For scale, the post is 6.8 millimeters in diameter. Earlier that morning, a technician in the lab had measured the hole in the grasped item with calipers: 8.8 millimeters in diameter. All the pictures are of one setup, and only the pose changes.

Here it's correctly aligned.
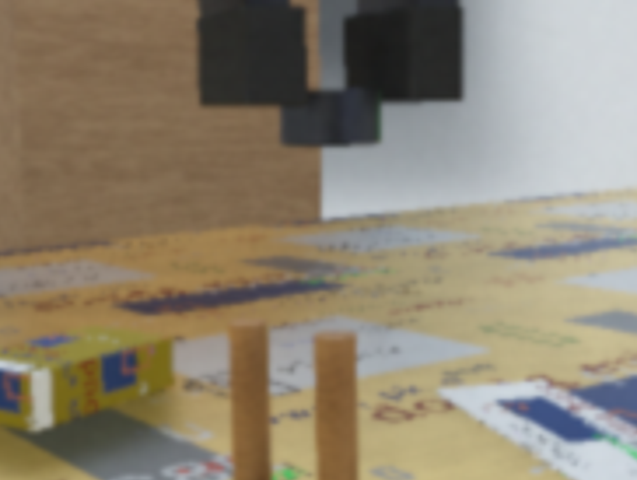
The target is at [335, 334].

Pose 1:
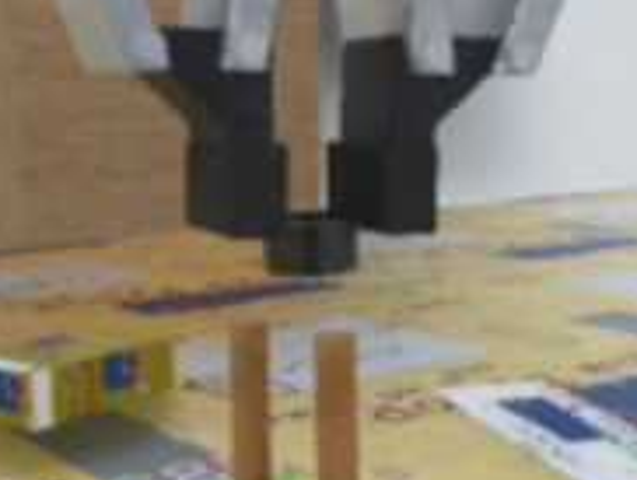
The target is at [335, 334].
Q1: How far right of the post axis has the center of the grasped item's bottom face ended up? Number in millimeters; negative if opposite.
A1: -3.4
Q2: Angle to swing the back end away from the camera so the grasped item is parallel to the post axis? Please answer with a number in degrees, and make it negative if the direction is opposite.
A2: 2
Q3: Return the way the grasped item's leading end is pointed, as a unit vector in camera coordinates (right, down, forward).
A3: [0.05, 0.99, 0.13]
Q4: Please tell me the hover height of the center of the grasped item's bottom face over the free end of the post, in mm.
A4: 9.5

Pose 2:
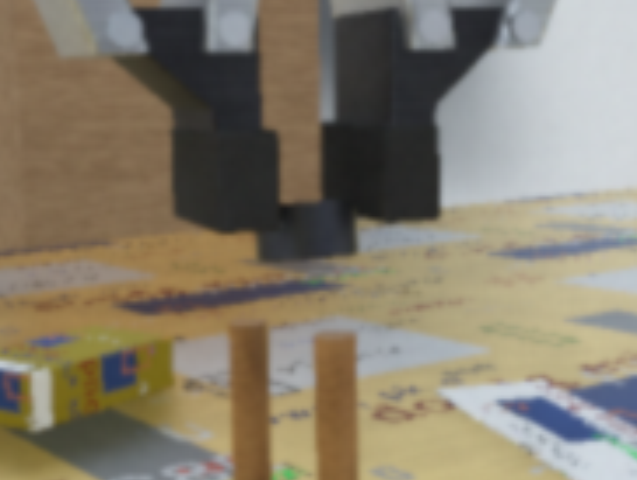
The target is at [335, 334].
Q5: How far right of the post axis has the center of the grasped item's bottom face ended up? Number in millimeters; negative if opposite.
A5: -3.9
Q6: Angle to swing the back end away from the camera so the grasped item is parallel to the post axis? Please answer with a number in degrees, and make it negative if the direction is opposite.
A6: -7
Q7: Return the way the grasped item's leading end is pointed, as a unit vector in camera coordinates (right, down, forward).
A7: [0.07, 1.00, -0.03]
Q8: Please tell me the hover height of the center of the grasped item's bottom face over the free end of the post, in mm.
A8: 12.7

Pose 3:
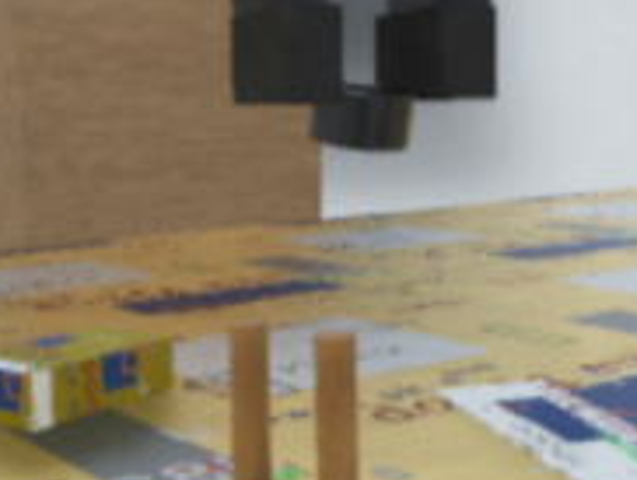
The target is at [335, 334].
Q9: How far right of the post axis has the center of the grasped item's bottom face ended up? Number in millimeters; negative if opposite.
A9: 4.2
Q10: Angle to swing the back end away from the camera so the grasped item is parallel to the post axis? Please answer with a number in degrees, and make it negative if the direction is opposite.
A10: 7
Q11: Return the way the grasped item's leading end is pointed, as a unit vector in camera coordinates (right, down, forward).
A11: [-0.10, 0.97, 0.22]
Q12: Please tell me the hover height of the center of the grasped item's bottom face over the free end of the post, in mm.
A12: 29.7

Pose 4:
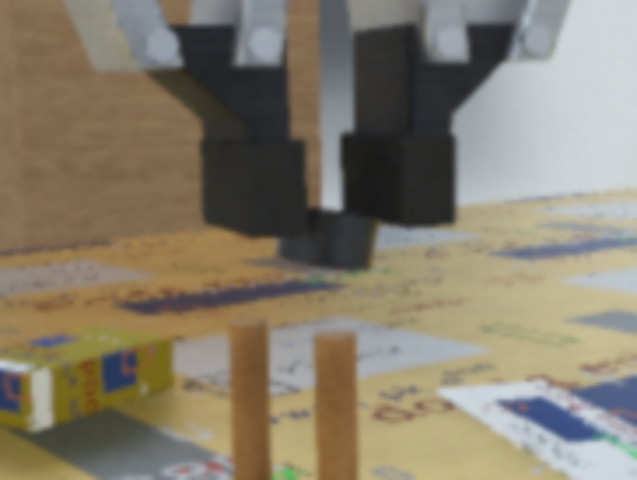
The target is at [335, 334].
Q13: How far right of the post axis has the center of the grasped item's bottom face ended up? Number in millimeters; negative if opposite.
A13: -1.6
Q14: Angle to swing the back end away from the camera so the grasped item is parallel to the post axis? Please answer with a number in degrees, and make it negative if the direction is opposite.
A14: -3
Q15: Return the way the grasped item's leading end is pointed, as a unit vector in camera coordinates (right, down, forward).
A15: [-0.14, 0.99, 0.04]
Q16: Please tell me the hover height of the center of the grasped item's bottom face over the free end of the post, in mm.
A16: 10.7

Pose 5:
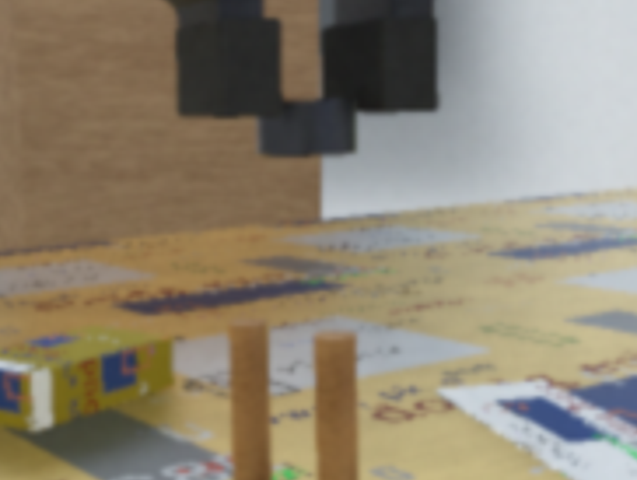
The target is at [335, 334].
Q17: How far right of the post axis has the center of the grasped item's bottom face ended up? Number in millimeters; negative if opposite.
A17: -3.7
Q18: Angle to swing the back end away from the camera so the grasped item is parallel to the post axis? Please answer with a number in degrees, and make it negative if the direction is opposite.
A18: 0
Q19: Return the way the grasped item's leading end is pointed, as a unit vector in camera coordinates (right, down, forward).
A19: [0.03, 1.00, 0.09]
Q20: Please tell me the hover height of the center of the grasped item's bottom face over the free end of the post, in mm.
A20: 28.2

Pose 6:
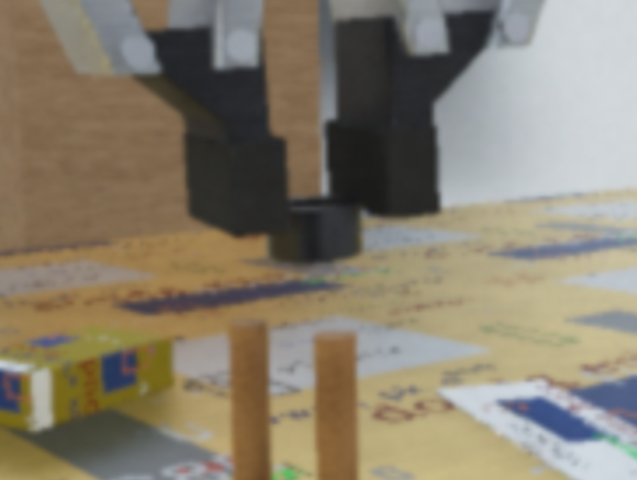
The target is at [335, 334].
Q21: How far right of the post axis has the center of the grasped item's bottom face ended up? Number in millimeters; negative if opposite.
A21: -2.9
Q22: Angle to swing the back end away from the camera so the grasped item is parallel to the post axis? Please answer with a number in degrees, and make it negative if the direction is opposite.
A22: 3
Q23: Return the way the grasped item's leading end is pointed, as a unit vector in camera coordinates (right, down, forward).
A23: [0.06, 0.99, 0.14]
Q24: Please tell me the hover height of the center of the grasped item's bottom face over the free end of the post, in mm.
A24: 11.8
